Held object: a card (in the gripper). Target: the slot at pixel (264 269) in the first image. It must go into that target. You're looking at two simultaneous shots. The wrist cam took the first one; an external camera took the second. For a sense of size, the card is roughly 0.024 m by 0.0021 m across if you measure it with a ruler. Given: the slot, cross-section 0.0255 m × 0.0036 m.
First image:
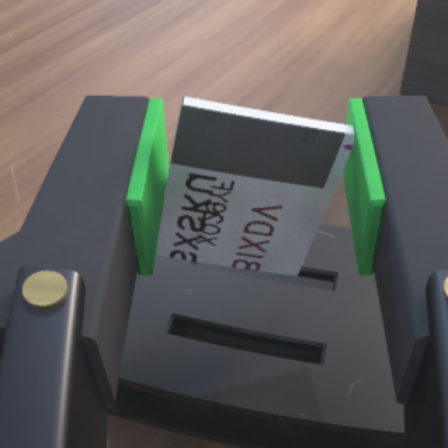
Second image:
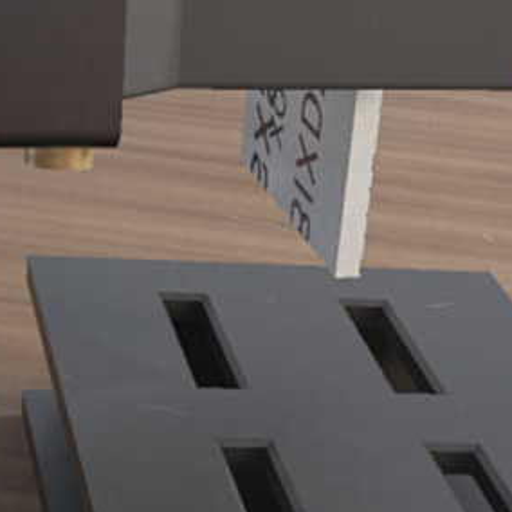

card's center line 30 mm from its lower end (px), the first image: (267, 127)
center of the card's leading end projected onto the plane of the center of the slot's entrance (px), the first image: (224, 295)
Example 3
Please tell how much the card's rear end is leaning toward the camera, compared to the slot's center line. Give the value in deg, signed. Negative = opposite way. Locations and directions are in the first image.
+2
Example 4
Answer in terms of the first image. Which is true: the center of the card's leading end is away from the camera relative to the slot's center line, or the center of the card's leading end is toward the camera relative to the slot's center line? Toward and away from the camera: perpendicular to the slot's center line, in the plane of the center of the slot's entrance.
toward
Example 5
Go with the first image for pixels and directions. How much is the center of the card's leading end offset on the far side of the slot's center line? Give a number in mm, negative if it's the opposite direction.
-6.8
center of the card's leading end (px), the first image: (225, 262)
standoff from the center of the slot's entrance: 9.3 mm
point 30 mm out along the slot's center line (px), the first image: (277, 143)
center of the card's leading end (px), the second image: (297, 217)
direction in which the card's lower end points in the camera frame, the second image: [-0.13, 0.83, 0.55]
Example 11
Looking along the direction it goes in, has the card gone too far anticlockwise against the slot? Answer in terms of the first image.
Yes
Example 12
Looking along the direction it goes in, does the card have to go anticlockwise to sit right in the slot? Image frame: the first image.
No
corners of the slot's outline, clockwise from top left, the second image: (343, 299), (382, 301), (440, 392), (397, 391)
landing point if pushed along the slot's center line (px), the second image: (289, 321)
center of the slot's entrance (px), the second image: (389, 344)
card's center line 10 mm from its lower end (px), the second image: (309, 106)
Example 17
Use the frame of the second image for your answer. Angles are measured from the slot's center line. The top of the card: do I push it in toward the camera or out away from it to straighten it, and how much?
Out away from the camera, 9 degrees
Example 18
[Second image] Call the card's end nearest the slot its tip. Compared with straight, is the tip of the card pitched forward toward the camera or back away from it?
The tip is pitched back away from the camera.
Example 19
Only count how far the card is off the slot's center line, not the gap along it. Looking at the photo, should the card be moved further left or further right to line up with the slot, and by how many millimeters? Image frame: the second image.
Further right, 8.8 mm
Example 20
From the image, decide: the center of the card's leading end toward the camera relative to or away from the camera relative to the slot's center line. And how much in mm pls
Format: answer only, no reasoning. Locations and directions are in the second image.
away, 3.9 mm
